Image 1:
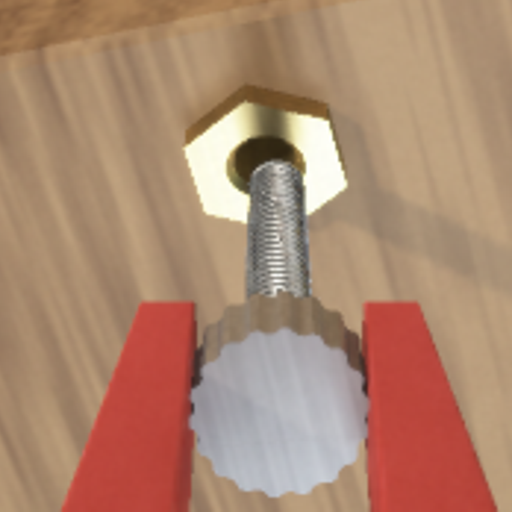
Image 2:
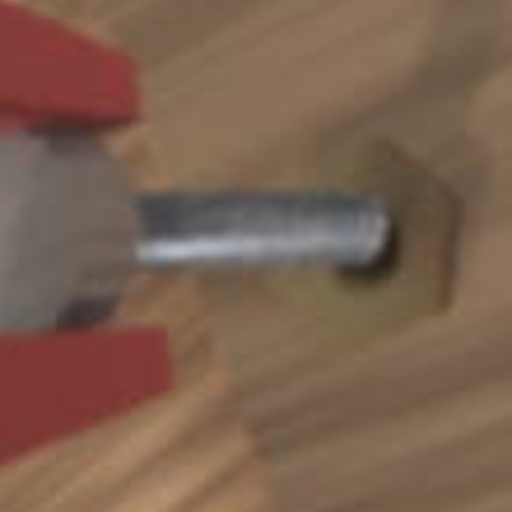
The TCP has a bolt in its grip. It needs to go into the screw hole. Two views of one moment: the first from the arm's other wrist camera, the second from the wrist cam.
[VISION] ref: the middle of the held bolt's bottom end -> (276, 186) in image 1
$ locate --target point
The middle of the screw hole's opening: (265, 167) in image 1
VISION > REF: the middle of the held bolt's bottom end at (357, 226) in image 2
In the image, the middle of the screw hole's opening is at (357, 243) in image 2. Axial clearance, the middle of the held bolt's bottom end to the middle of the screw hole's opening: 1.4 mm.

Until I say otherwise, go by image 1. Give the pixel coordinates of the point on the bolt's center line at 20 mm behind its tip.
(278, 321)

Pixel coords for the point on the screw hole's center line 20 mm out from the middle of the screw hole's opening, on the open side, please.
(263, 359)

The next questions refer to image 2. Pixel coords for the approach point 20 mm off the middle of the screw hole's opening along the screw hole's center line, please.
(218, 240)

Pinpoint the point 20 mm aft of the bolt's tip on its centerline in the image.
(144, 231)

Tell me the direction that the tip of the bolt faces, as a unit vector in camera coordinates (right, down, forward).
[0.72, -0.02, 0.69]

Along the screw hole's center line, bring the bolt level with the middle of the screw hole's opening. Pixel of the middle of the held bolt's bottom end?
(366, 226)

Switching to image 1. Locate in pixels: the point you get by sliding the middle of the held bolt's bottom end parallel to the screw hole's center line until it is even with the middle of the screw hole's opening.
(277, 174)

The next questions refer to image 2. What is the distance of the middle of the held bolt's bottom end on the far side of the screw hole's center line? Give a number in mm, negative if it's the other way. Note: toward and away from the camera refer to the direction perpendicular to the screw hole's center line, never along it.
-0.6

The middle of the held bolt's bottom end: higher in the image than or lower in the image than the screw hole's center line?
higher

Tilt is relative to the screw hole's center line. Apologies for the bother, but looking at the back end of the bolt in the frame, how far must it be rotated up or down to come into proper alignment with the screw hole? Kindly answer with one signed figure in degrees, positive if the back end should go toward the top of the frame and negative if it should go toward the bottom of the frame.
+2°

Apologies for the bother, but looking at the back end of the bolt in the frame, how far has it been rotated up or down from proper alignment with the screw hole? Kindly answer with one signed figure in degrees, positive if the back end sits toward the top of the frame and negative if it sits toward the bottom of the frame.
-2°

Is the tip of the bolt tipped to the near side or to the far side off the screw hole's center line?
near side

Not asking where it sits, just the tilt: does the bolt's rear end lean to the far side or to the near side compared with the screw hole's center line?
far side

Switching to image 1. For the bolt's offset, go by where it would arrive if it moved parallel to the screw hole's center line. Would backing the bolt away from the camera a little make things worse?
Yes
